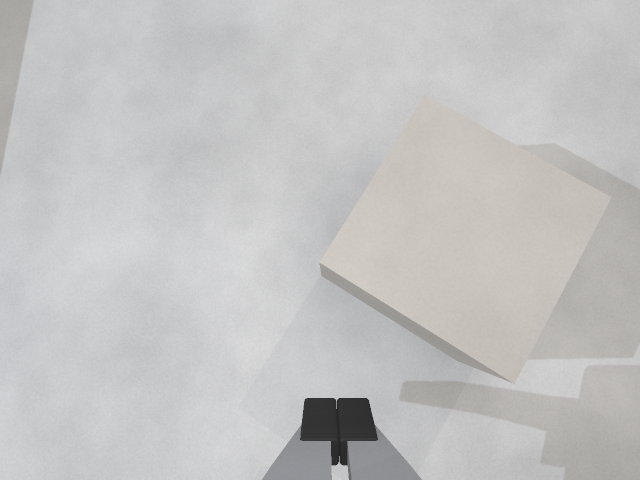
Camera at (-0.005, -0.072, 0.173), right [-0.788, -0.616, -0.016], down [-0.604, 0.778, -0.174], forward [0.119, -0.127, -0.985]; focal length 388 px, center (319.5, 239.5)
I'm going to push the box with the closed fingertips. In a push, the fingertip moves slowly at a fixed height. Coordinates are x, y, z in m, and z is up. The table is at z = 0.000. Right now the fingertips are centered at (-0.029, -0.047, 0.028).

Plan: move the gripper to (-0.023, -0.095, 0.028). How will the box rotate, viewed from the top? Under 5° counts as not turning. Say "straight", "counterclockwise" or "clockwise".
straight

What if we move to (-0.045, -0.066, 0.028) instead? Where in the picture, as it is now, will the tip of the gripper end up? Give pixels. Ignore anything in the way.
(403, 393)
